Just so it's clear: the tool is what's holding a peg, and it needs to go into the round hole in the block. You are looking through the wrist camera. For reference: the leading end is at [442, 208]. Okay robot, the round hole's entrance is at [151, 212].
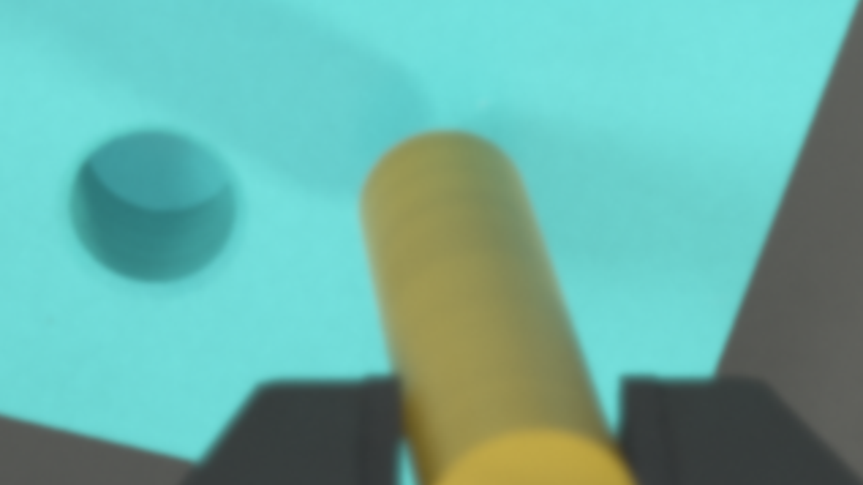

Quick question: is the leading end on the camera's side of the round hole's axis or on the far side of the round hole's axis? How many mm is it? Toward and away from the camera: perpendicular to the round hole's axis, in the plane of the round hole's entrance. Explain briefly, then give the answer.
Leading end at [442, 208], round hole at [151, 212]
Gap along the axis ≈ 6.5 mm
Pushed straight in, it lands at [439, 172]
Its miss has a component of 52.9 px towards the camera
Scale that way ≈ 12.59 px/mm
Offset = 52.9 / 12.59 = 4.2 mm
So: Camera's side, 4.2 mm

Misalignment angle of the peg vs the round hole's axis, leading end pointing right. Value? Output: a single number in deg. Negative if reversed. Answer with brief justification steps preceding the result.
Leading end at [442, 208]
30 mm back along its center line: [498, 406]
If it were straight, that would be at [460, 410]
The difference has a component of 38.0 px right
At about 16.47 px/mm, that's 38.0 / 16.47 = 2.3 mm
Its back end leans asin(2.3 / 30) = 4° that way, so its leading end points left
So: -4
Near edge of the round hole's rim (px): [152, 134]
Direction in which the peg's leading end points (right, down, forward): [-0.12, -0.46, 0.88]
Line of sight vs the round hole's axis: 24 deg
